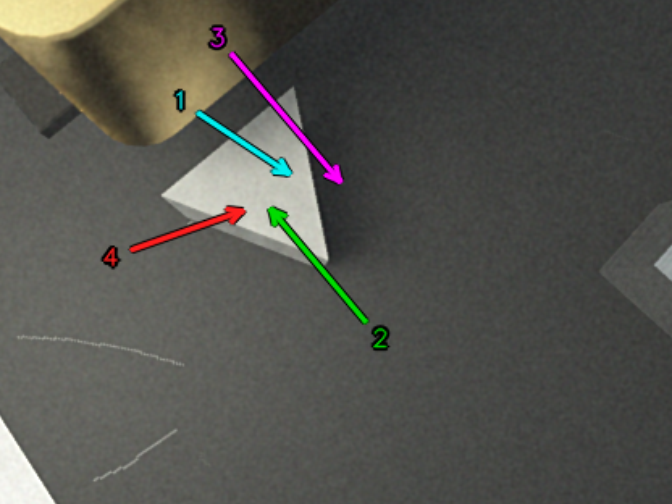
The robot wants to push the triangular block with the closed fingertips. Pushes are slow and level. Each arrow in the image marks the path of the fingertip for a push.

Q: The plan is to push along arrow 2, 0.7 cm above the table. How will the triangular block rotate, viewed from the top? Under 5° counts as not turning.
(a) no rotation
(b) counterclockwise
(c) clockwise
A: a
